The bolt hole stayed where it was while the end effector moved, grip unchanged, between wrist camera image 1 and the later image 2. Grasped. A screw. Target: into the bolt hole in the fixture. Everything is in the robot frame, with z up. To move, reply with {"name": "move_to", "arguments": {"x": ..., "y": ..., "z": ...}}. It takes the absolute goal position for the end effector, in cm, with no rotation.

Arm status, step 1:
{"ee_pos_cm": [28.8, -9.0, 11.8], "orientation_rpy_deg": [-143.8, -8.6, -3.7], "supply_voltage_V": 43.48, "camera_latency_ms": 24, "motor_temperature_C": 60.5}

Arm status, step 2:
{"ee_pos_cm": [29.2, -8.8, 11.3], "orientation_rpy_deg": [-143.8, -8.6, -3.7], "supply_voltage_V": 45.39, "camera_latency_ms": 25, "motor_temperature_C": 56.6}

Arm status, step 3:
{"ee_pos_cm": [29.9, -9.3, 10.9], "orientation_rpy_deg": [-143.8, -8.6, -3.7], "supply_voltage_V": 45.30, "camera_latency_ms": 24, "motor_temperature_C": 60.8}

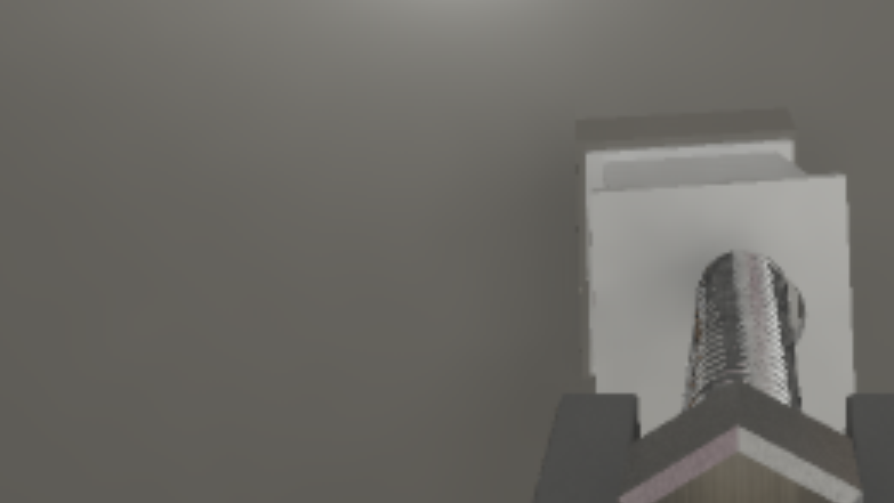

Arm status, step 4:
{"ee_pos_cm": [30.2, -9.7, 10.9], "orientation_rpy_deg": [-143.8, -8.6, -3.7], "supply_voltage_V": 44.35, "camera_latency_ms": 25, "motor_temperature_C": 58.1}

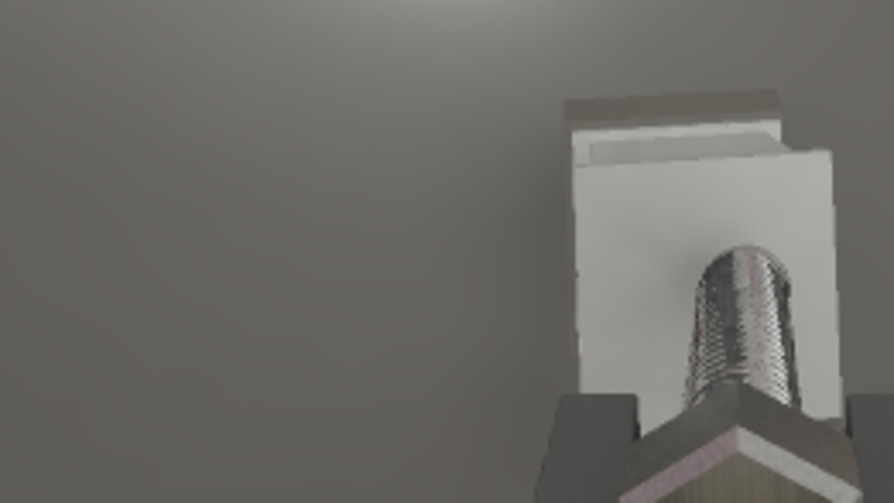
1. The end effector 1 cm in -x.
{"name": "move_to", "arguments": {"x": 29.2, "y": -9.7, "z": 10.9}}
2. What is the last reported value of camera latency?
25 ms
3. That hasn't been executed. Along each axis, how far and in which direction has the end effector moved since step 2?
[1.0, -0.9, -0.4]
